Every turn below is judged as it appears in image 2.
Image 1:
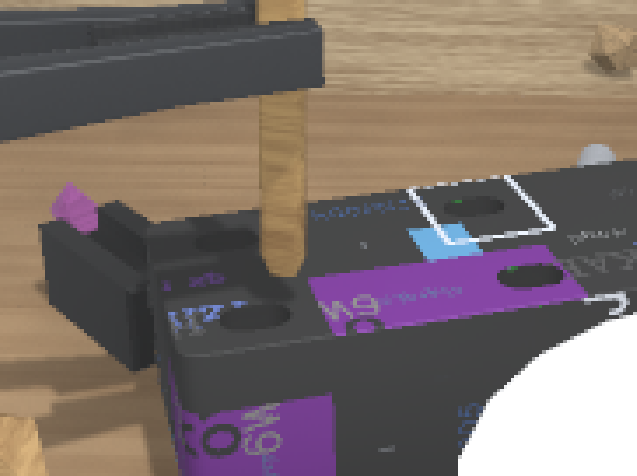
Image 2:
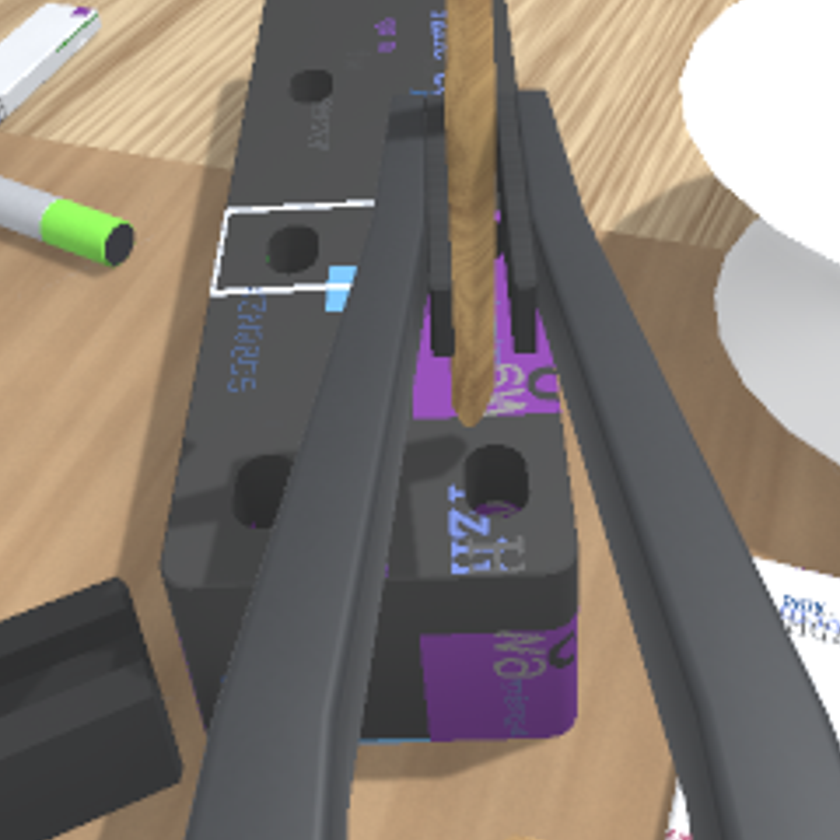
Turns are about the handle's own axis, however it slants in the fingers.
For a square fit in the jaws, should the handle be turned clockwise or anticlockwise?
Anticlockwise
